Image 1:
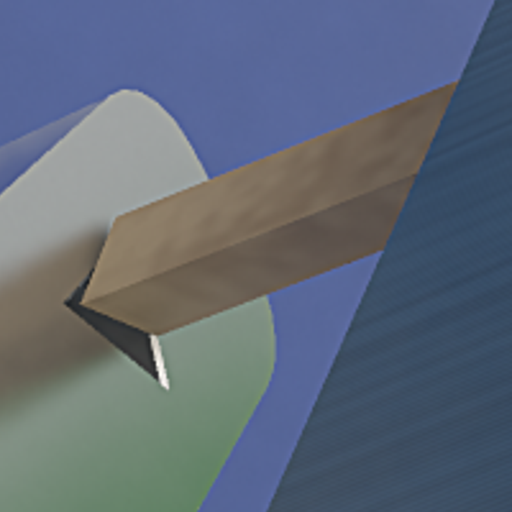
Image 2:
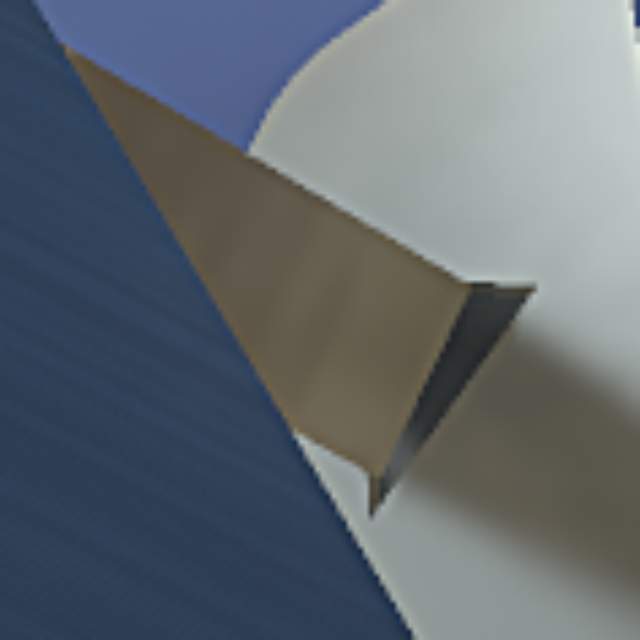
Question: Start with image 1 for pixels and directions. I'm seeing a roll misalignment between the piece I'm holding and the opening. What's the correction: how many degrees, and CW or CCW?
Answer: 16° CW
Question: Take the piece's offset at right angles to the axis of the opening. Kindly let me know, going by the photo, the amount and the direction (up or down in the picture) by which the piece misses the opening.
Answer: Up, 1.2 mm
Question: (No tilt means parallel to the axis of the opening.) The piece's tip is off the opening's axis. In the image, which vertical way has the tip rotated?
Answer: Up
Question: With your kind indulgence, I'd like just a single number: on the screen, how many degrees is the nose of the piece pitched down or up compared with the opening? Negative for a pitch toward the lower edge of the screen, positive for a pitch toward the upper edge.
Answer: +2°
